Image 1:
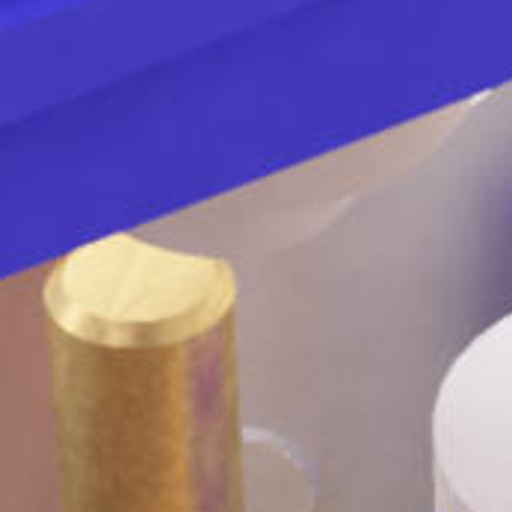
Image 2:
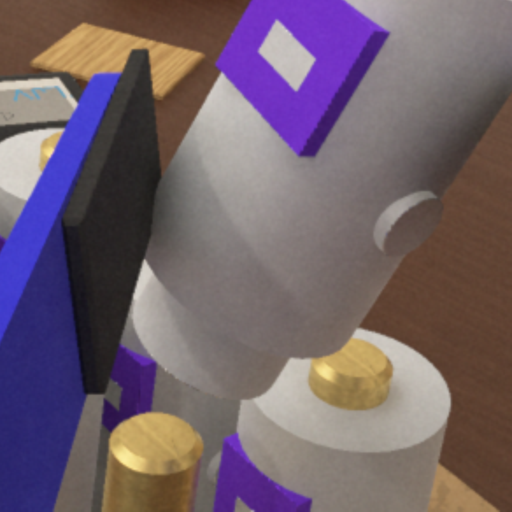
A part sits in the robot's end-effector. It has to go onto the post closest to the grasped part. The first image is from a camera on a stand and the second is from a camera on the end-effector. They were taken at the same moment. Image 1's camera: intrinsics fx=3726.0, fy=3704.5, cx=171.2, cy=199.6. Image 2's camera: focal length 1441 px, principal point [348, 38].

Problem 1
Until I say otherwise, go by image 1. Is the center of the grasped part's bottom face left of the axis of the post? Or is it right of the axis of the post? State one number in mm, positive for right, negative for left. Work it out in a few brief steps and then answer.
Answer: Leading end at [205, 124], post at [139, 274]
Gap along the axis ≈ 11.7 mm
Pushed straight on, it lands at [213, 293]
Its miss has a component of 73.4 px right
Scale that way ≈ 17.59 px/mm
Offset = 73.4 / 17.59 = 4.2 mm
=> 4.2
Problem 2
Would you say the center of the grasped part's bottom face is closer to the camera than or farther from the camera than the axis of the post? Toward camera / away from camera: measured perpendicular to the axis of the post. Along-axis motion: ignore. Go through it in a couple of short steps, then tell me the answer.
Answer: Image 1: leading end at [205, 124], post at [139, 274]
Image 2: leading end at [204, 343], post at [157, 436]
Let g be the gap along the axis, d the offset away from image 1's camera, and s the offset to the right in image 1
s ≈ 4.2 mm
In image 1 it looks 8.0 mm out along the axis: 0.8 g + 0.6 d - 0.01 s = 8.0
In image 2 it looks 3.9 mm across the axis (right is positive): -0.87 d + 0.49 s = 3.9
Solving: g = 11.6 mm, d = -2.1 mm
=> closer
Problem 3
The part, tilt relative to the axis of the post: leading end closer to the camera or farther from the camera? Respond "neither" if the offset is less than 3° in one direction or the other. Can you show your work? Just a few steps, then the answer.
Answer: If it were straight, the part would be seen about 55° from end-on
It's seen about 38° from end-on
Its top leans 55 - 38 = 17° closer to the camera, so its leading end points farther from the camera
=> farther
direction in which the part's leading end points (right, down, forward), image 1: [-0.12, 0.59, 0.80]
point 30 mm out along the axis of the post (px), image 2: [187, 212]
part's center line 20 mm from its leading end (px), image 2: [285, 210]
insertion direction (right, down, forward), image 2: [-0.16, 0.92, 0.37]
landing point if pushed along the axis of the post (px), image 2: [192, 426]
